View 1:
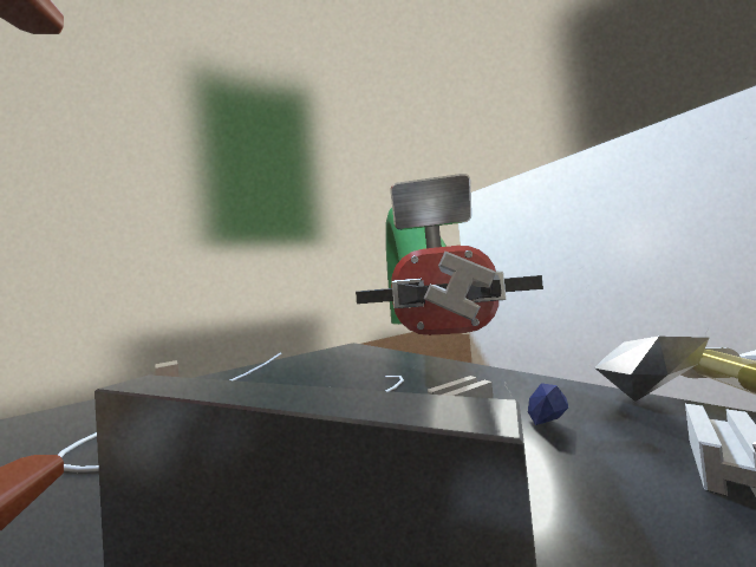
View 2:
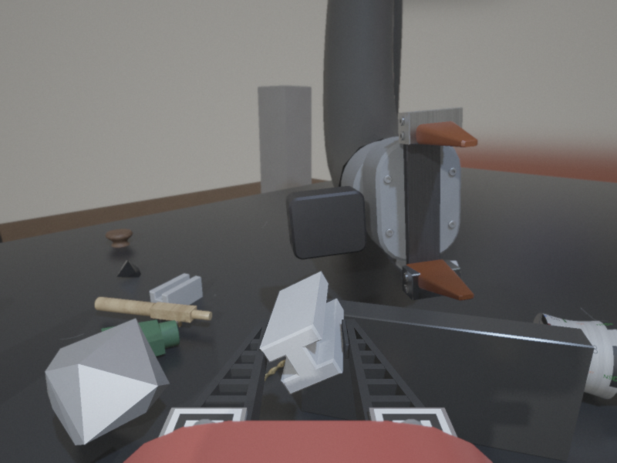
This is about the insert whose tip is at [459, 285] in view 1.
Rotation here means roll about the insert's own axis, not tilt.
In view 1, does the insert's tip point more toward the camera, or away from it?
toward
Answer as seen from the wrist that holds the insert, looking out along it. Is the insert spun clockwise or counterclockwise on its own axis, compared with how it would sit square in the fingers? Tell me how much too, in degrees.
counterclockwise, 29°
